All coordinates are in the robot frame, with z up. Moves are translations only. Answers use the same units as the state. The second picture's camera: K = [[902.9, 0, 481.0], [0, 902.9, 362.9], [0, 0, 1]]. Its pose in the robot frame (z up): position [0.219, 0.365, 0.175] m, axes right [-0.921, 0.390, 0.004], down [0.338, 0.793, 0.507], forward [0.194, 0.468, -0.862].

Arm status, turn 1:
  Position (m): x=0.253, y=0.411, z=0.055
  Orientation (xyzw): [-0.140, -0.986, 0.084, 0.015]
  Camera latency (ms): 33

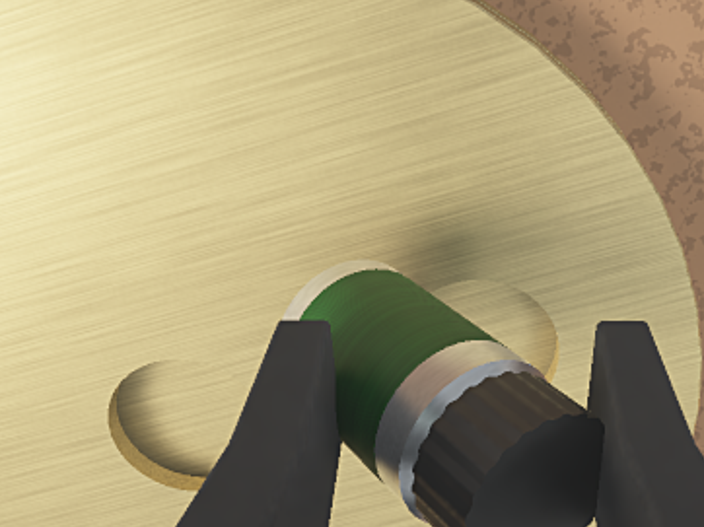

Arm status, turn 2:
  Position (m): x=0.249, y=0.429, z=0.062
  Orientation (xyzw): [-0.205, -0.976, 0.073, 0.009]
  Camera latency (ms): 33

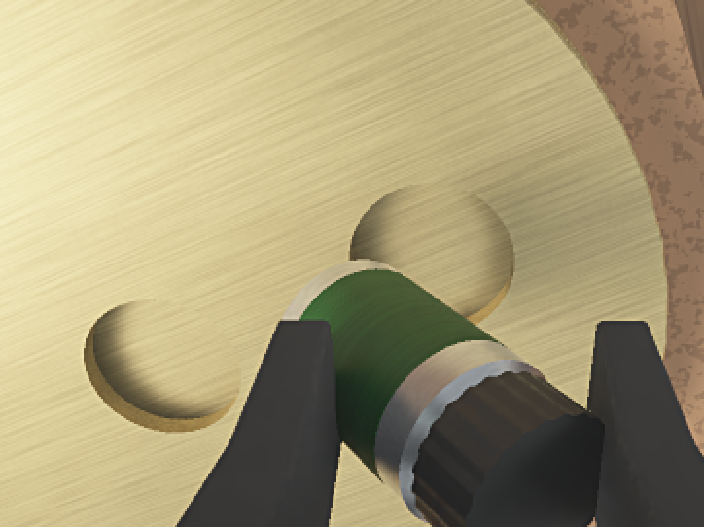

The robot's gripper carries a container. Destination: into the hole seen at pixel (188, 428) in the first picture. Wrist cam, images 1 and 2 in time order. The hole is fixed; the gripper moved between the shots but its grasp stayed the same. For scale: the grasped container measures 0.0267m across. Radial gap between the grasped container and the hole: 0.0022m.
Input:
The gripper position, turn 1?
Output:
x=0.253, y=0.411, z=0.055

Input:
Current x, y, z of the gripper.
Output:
x=0.249, y=0.429, z=0.062

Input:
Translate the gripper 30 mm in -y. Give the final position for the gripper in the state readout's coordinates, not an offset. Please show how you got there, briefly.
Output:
Now at x=0.249, y=0.429, z=0.062
Move by x=0.000, y=-0.030, z=0.000
x: 0.249 + 0.000 = 0.249
y: 0.429 - 0.030 = 0.399
z: 0.062 + 0.000 = 0.062
=> x=0.249, y=0.399, z=0.062
